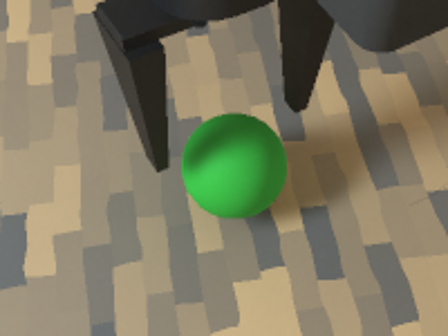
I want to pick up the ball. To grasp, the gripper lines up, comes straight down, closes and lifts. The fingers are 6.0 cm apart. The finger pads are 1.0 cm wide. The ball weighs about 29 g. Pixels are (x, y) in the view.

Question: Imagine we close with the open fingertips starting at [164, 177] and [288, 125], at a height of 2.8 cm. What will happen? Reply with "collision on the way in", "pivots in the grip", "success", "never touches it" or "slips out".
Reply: success
